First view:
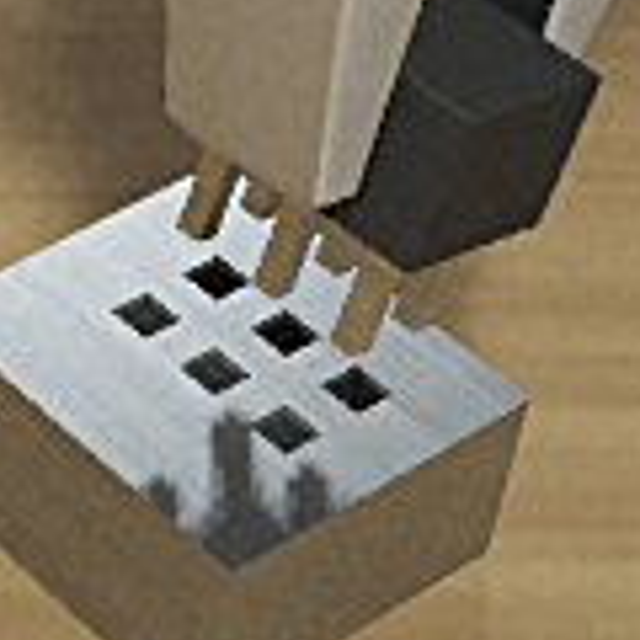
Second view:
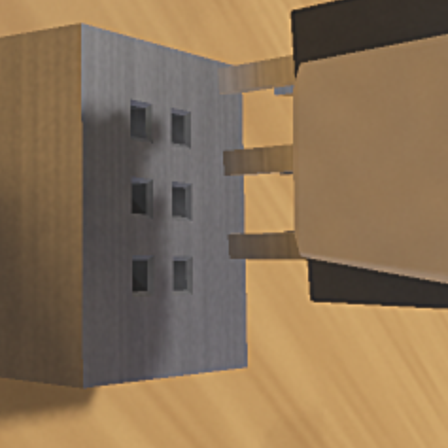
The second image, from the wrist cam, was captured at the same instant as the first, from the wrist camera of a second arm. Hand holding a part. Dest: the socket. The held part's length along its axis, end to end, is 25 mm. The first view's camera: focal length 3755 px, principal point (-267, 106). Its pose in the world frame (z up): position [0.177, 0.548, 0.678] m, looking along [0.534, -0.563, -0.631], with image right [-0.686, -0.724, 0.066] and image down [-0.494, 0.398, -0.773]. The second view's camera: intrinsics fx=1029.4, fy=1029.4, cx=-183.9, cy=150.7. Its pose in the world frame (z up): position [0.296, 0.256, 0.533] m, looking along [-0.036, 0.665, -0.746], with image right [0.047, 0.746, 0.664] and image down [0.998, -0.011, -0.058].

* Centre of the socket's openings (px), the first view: (250, 352)
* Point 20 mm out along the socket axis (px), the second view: (362, 195)

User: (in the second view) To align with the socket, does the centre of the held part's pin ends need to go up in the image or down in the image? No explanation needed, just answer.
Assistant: Down

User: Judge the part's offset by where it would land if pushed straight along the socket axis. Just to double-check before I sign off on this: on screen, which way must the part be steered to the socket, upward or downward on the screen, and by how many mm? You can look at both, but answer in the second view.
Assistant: Downward, 3.4 mm
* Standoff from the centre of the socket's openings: 10.6 mm

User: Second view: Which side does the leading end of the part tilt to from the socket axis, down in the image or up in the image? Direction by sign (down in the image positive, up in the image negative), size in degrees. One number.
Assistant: 1
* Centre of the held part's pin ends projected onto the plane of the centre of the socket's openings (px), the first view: (281, 375)

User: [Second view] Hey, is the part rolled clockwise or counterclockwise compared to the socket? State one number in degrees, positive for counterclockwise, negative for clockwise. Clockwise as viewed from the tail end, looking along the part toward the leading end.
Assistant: 3

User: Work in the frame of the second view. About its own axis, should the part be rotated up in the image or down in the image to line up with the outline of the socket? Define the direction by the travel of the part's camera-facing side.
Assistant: Up
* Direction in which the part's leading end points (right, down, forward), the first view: [-0.25, 0.83, 0.49]

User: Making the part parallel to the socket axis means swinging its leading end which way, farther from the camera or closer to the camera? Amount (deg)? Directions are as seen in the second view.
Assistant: Closer, 14 deg
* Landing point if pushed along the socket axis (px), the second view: (161, 168)
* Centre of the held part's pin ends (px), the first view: (302, 276)
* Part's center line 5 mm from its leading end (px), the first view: (323, 224)
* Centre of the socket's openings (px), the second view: (162, 199)
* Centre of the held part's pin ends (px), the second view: (260, 163)
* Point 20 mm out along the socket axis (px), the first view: (290, 161)

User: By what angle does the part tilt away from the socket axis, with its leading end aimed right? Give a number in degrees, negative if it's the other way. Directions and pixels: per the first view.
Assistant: -8

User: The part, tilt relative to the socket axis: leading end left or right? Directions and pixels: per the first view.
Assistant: Left

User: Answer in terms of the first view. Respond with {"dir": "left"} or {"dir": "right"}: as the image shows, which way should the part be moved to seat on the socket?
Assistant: {"dir": "left"}

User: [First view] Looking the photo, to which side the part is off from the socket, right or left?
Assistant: Right
